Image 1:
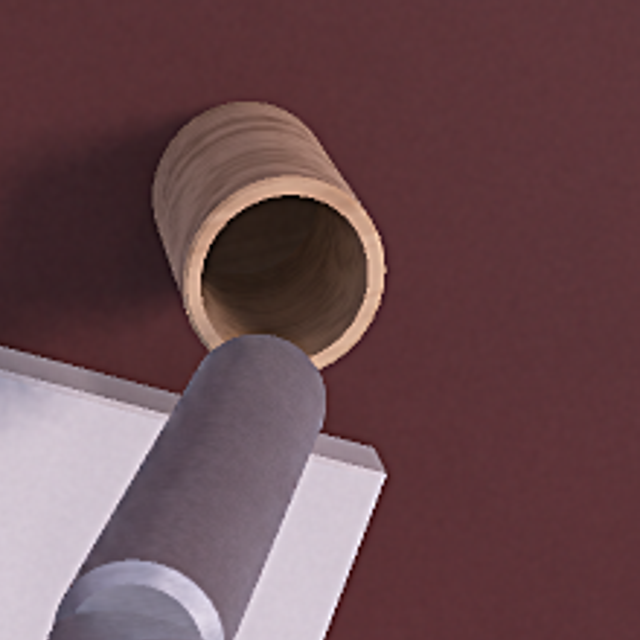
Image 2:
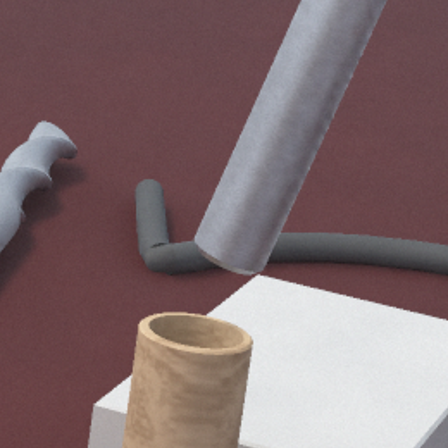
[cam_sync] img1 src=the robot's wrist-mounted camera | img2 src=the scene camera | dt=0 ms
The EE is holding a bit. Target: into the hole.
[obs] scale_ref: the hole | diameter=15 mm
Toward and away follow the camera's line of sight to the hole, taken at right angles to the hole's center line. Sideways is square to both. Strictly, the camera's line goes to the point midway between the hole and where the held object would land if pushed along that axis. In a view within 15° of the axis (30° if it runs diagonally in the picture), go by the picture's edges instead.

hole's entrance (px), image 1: (284, 280)
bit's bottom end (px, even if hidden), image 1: (259, 397)
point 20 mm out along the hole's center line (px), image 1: (315, 344)
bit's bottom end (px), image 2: (225, 260)
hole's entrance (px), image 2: (196, 331)
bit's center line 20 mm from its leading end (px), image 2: (276, 148)
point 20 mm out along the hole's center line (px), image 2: (213, 210)
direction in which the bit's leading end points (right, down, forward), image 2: [-0.37, 0.90, 0.24]
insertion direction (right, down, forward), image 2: [-0.11, 0.97, 0.21]
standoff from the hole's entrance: 10 mm
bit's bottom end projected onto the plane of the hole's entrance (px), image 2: (217, 319)
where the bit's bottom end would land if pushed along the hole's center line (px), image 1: (246, 364)

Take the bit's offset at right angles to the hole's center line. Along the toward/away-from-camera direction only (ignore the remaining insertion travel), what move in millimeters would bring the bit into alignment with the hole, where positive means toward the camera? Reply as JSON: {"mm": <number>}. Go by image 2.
{"mm": 8}

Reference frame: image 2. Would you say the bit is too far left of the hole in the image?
No

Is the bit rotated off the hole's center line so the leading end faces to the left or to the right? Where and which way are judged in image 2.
left

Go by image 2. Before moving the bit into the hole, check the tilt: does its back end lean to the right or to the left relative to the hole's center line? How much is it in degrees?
15 degrees right

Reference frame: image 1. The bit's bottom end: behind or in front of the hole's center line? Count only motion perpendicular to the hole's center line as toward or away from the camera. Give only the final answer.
behind

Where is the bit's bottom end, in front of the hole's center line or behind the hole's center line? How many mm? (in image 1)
5 mm behind
